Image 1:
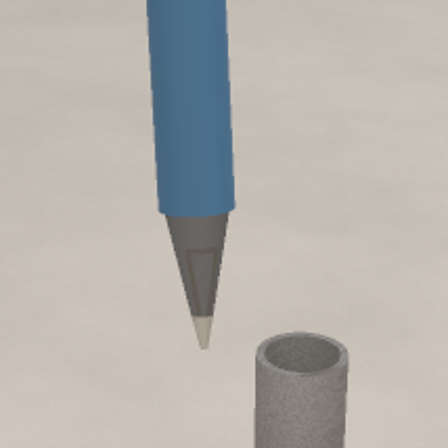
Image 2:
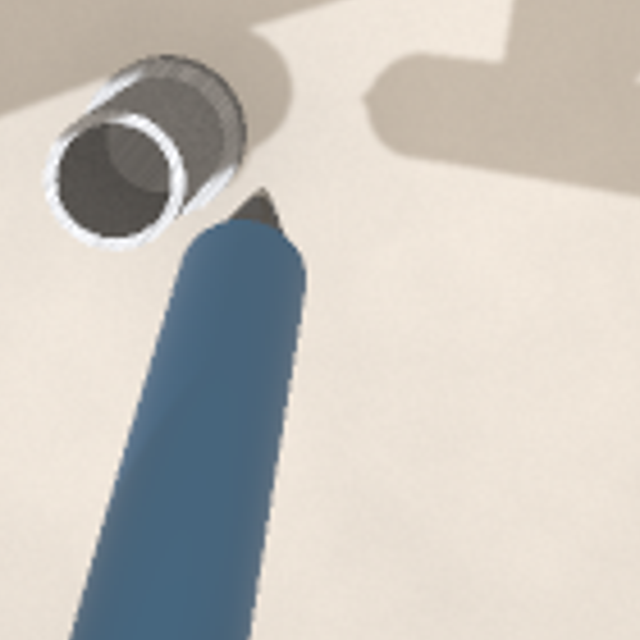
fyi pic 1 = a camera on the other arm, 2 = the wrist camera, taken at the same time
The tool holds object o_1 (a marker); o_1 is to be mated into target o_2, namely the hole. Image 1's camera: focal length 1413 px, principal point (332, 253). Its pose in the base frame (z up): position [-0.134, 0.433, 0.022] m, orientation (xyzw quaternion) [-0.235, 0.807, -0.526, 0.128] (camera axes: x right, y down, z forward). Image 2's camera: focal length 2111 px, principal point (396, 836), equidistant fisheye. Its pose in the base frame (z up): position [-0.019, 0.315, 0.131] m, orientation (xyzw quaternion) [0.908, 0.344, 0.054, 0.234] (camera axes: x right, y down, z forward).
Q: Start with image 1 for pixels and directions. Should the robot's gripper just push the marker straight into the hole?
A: Not yet. Swing the marker's tail end 3° right and 10° towards the camera, pivoting on its leading end. Move the marker 16.1 mm right and 0.8 mm away from the camera. Then slide it straight in.
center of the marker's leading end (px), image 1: (204, 348)
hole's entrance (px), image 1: (302, 353)
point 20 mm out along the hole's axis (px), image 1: (306, 242)
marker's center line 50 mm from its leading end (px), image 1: (188, 39)
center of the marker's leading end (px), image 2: (263, 193)
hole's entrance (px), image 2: (113, 181)
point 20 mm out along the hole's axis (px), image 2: (74, 216)
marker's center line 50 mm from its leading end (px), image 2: (214, 402)
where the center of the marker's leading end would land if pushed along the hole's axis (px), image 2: (264, 191)
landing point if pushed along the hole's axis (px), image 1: (204, 354)
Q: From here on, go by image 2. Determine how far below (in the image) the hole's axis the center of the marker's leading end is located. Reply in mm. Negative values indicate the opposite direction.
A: 1.2
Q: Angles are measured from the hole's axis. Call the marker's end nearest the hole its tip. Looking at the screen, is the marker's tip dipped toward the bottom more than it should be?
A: No
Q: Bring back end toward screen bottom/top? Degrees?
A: Toward screen top, 11°
